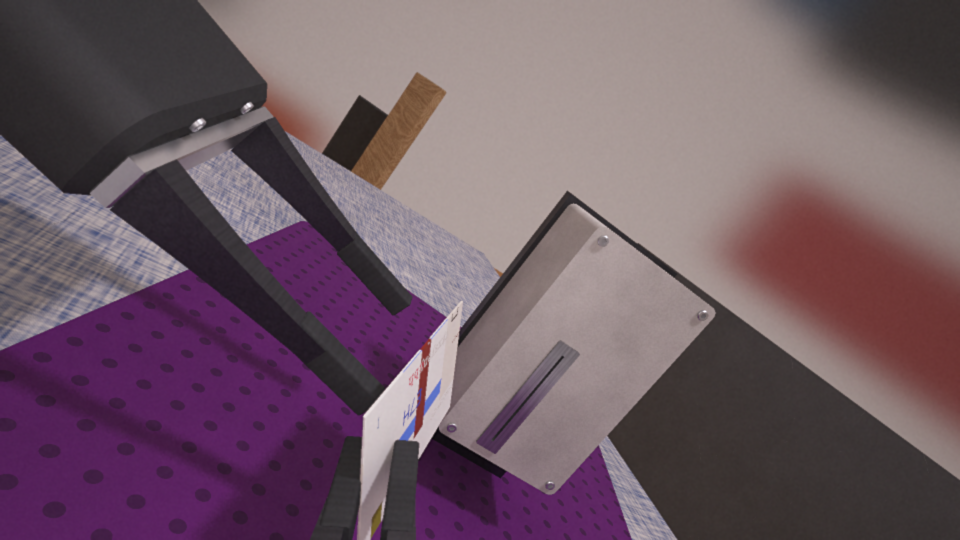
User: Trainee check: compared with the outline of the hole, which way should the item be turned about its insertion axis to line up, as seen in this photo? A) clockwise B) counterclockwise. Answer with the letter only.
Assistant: A

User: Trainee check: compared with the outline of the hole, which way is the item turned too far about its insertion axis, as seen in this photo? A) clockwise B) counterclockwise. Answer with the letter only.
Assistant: B

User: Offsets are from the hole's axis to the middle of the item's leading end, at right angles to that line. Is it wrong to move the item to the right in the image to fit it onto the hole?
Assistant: No

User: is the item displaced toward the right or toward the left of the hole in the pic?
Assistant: toward the left

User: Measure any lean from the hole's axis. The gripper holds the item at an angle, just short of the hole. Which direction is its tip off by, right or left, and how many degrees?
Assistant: Right, 20 degrees

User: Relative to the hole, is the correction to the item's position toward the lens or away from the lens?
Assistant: Away from the lens

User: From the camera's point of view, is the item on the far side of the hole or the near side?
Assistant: The near side

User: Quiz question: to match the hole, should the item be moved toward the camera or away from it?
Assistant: Away from it
